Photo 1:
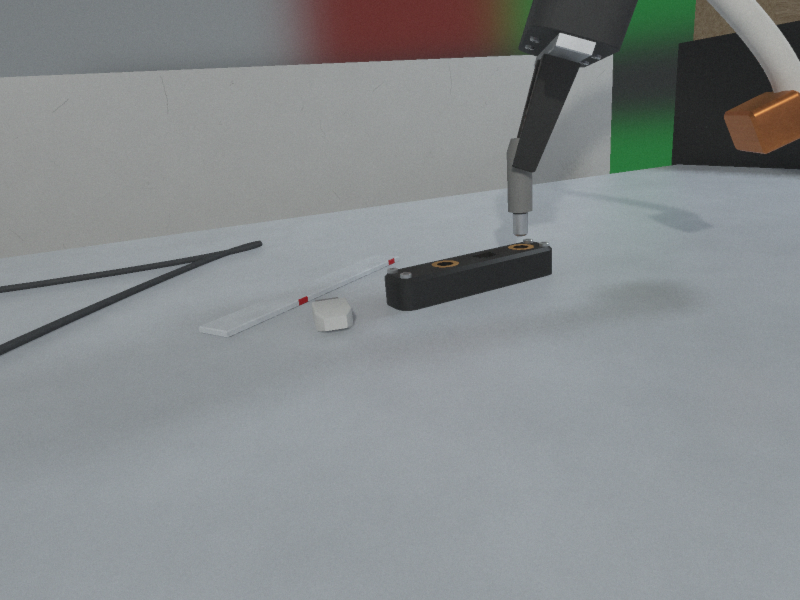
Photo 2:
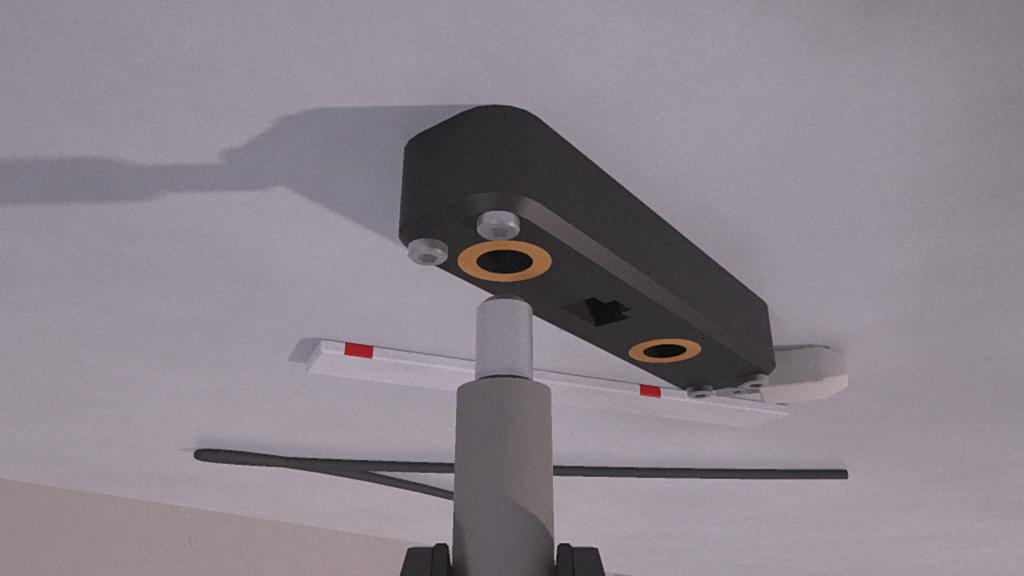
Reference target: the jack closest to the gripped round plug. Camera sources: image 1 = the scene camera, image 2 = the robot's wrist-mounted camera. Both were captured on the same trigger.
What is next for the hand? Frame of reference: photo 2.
It's lined up and straight, so guide it straight in.
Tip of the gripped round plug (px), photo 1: (520, 235)
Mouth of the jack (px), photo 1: (520, 246)
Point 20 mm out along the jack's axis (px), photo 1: (520, 212)
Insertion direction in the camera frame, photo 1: [0.08, 0.95, 0.30]
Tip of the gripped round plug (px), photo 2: (504, 302)
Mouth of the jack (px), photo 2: (504, 261)
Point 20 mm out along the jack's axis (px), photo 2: (504, 386)
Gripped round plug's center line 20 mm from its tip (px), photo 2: (503, 432)
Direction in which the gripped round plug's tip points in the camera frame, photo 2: [0.00, -0.91, 0.41]
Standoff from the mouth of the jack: 6.8 mm
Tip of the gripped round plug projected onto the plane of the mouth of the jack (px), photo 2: (504, 261)
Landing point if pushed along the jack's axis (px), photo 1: (520, 246)
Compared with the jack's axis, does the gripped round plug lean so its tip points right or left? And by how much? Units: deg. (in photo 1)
0°
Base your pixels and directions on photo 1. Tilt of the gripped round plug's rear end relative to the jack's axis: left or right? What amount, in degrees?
0°
